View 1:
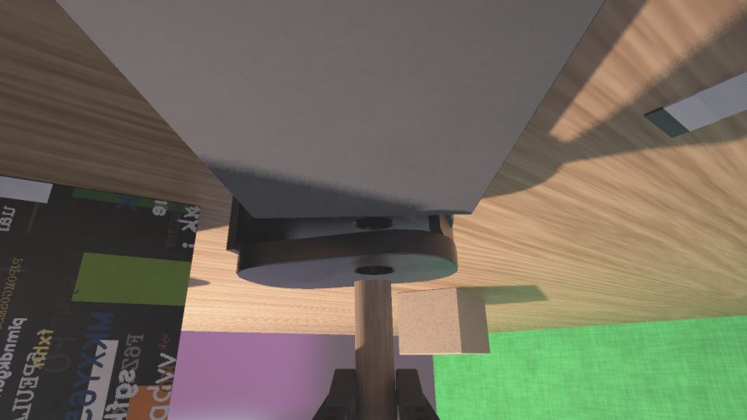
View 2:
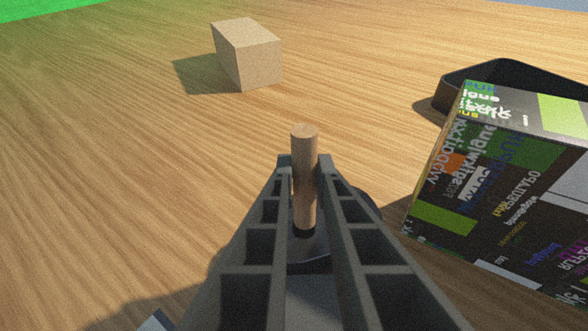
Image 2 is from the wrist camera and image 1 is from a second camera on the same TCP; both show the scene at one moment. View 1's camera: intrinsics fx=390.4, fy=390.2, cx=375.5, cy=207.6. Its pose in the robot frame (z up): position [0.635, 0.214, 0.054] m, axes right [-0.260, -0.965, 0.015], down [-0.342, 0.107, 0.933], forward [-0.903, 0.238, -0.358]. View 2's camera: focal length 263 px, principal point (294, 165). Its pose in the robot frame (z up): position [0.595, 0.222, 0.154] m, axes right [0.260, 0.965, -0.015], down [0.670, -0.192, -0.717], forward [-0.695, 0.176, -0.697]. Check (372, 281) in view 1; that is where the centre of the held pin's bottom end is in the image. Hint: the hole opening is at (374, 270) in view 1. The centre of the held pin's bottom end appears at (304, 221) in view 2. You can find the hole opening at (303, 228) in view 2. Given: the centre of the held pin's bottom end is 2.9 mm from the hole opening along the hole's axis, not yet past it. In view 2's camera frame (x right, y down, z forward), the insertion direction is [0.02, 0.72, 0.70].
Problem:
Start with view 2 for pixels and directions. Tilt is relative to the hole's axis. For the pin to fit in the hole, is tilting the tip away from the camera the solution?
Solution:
Yes
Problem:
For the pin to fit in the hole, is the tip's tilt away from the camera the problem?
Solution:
No
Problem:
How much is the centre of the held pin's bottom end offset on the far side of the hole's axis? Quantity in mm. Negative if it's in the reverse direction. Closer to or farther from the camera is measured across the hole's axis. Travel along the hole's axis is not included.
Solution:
+2.9
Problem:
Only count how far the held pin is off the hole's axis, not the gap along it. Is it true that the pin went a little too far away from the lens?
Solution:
Yes
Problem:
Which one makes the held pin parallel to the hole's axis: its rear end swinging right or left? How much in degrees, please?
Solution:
Right, 1°
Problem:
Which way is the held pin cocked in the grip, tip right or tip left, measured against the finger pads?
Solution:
Right
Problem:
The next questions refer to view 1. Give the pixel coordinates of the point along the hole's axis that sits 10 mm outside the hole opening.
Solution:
(375, 303)
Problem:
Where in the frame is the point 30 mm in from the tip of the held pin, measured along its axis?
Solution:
(375, 384)
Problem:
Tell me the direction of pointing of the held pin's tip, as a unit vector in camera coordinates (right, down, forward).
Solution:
[-0.03, -0.96, 0.28]
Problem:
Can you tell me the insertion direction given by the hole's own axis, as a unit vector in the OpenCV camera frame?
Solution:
[-0.02, -0.93, 0.36]
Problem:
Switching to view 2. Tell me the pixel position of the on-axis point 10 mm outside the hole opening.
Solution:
(303, 218)
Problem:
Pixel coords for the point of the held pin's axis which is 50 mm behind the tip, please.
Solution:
(304, 146)
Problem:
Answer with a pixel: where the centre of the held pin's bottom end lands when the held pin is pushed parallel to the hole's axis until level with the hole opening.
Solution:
(304, 224)
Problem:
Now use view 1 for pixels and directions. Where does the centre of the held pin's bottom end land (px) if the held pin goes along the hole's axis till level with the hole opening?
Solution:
(372, 272)
